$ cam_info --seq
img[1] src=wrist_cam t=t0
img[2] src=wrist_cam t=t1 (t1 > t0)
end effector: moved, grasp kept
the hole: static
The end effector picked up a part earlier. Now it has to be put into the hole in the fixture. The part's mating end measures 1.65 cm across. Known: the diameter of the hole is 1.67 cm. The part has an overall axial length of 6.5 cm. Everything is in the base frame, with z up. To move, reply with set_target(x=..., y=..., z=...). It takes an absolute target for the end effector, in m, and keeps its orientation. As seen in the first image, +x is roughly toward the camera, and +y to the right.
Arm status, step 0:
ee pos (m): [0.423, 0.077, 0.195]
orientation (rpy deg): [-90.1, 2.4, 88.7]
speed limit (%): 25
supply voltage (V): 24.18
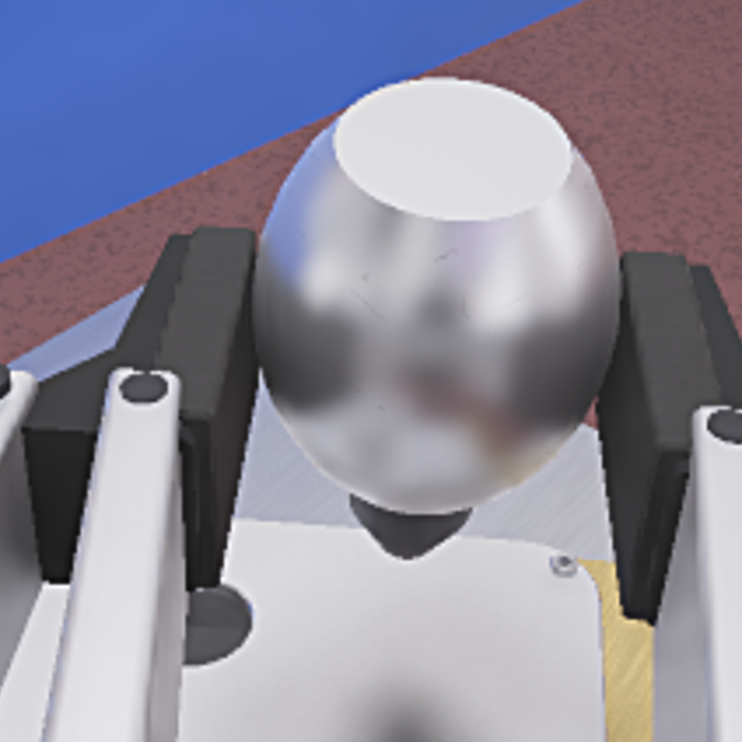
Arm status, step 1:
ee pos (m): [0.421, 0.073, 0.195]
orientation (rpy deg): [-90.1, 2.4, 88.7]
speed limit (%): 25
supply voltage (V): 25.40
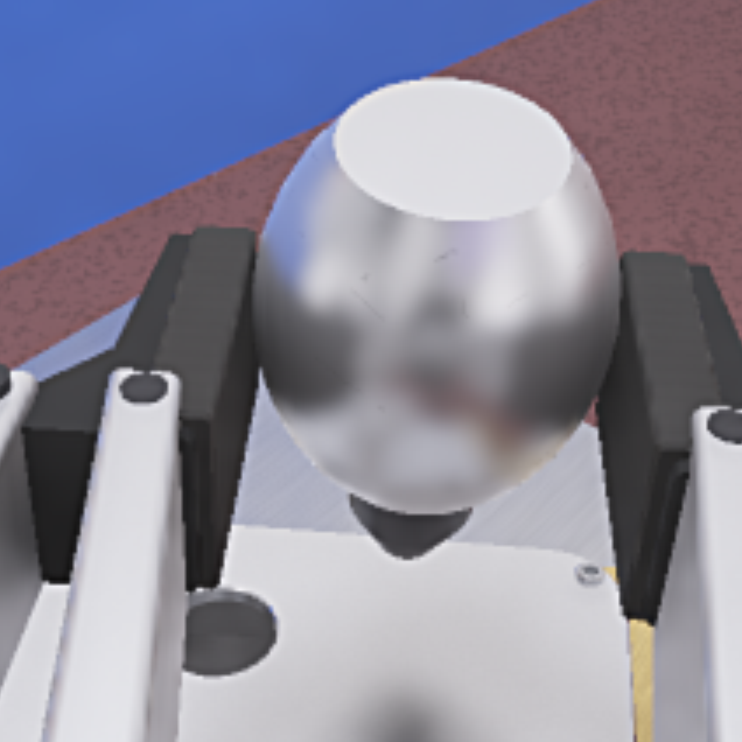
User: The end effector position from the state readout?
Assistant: [0.421, 0.073, 0.195]

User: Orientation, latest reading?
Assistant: [-90.1, 2.4, 88.7]

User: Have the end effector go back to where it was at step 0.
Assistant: set_target(x=0.423, y=0.077, z=0.195)
